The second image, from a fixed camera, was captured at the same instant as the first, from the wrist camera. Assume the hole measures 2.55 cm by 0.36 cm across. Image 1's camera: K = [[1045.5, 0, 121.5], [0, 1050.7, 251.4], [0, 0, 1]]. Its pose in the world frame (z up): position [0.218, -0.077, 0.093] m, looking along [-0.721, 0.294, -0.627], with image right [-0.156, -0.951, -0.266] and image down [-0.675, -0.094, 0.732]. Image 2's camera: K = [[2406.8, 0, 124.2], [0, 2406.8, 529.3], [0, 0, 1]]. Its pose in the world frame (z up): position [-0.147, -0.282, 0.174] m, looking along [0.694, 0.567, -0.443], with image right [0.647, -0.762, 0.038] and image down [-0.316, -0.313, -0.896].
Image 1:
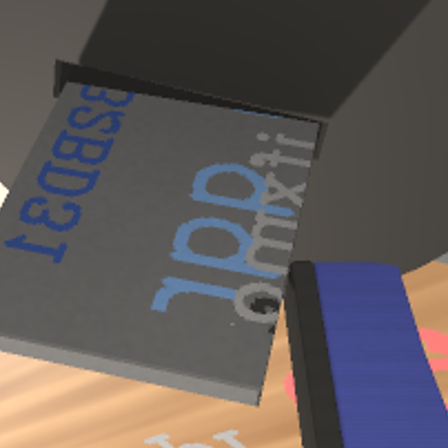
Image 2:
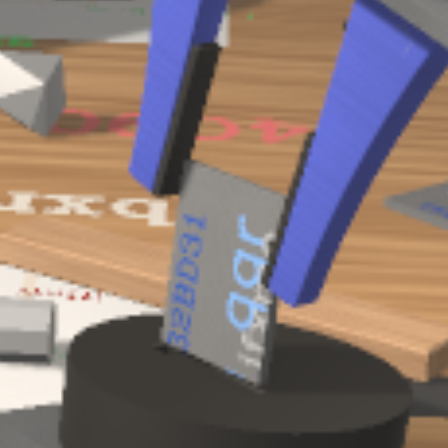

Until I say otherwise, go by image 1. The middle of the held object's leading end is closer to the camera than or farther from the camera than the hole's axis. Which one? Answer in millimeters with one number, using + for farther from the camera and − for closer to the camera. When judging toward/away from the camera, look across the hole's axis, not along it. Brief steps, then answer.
Image 1: leading end at (190, 110), hole at (186, 109)
Image 2: leading end at (212, 362), hole at (206, 368)
Let g be the gap along the axis, d the offset away from image 1's camera, and s the offset to the right in image 1
s ≈ 0.3 mm
In image 1 it looks 0.0 mm out along the axis: 0.6 g + 0.8 d = 0.0
In image 2 it looks 1.2 mm out along the axis: 0.95 g - 0.17 d - 0.27 s = 1.2
Solving: g = 1.2 mm, d = -0.9 mm
Answer: -0.9

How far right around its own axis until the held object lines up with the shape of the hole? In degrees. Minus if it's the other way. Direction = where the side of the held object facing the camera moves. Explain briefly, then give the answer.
Across its leading end, its midline runs from (67, 89) to (318, 131)
Matched to the hole, that would run from (67, 81) to (316, 139)
So it's rolled about 5° left
Answer: 5
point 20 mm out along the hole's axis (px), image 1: (133, 249)
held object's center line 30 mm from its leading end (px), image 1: (103, 344)
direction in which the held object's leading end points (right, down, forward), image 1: [0.26, -0.67, 0.70]
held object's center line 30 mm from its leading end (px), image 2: (236, 190)
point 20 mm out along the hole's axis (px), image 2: (221, 254)
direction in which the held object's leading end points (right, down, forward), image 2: [-0.12, 0.91, 0.39]
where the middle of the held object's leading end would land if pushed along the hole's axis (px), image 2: (211, 368)
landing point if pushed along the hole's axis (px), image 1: (192, 103)

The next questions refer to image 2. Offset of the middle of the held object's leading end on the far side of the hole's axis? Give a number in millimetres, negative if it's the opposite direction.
0.2

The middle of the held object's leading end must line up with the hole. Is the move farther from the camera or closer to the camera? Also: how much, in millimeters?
closer, 0.2 mm
